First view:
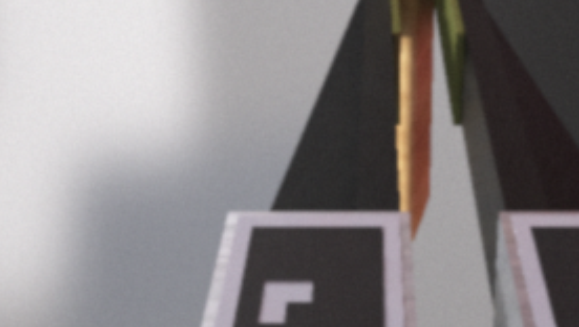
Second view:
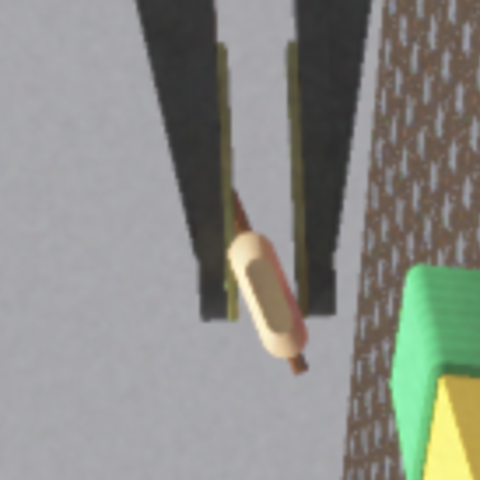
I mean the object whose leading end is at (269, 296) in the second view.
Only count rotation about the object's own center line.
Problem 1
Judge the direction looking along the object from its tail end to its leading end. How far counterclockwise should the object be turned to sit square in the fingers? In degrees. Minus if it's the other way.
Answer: +19.7
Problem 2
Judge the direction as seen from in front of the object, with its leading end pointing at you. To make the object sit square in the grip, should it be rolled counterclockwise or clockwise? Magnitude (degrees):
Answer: 19.7 degrees clockwise
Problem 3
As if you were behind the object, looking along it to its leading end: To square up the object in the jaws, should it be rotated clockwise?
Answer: No
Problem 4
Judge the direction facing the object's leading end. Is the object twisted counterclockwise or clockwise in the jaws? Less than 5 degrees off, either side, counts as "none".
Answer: Counterclockwise
